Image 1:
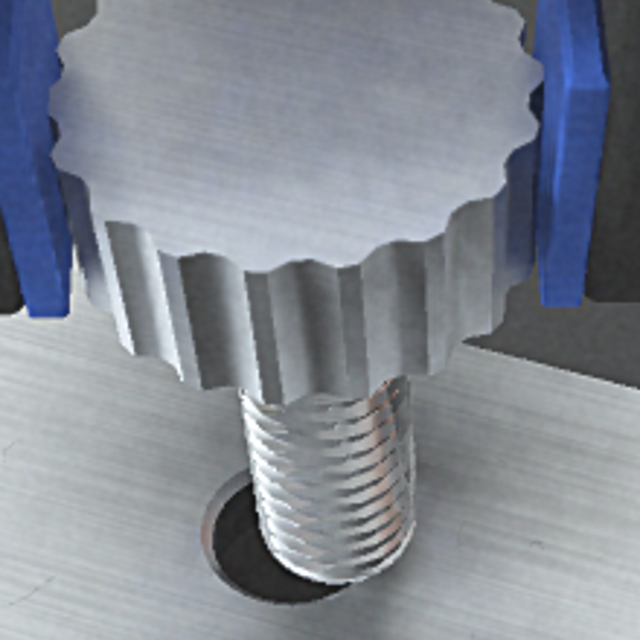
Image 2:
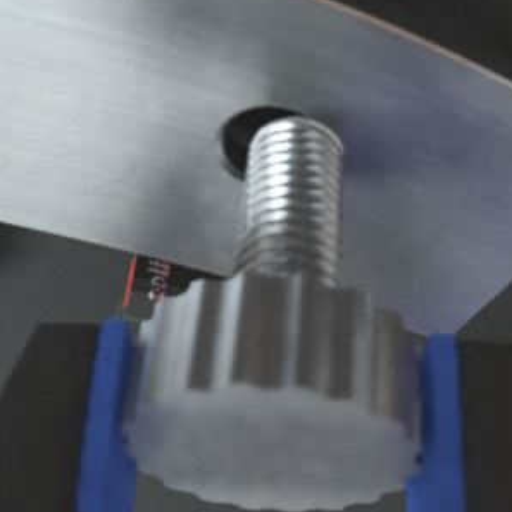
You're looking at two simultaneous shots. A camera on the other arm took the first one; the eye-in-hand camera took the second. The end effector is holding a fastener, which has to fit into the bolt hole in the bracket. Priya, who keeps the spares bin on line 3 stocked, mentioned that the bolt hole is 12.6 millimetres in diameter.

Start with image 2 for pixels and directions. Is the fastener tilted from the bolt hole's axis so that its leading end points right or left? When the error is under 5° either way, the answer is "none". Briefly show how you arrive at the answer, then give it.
Leading end at [297, 150]
30 mm back along its center line: [280, 345]
If it were straight, that would be at [291, 341]
The difference has a component of 10.9 px left
At about 9.79 px/mm, that's 10.9 / 9.79 = 1.1 mm
Its rear end leans asin(1.1 / 30) = 2° that way, so its leading end points right
So: none

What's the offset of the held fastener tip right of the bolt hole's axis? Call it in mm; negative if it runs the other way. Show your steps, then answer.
Leading end at [297, 150], bolt hole at [270, 148]
Gap along the axis ≈ 0.4 mm
Pushed straight in, it lands at [297, 148]
Its miss has a component of 27.1 px right
Scale that way ≈ 7.92 px/mm
Offset = 27.1 / 7.92 = 3.4 mm
So: 3.4

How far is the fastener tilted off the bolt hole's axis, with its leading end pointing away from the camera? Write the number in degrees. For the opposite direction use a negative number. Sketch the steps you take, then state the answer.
If it were straight, the fastener would be seen about 40° from end-on
It's seen about 42° from end-on
Its rear end leans 42 - 40 = 2° farther from the camera, so its leading end points closer to the camera
So: -2

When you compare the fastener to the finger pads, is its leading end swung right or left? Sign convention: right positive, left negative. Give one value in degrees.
2
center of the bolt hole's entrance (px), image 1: [294, 529]
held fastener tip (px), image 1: [339, 522]
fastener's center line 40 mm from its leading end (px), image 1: [297, 125]
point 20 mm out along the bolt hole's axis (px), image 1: [281, 350]
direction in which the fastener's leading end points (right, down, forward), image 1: [0.01, 0.55, 0.84]
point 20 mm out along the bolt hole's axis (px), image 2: [262, 264]
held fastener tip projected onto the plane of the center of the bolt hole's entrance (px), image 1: [339, 525]

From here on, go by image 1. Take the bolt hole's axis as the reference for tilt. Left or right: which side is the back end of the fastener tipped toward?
Left

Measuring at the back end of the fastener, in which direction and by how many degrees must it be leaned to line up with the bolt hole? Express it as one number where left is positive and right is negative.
-2°
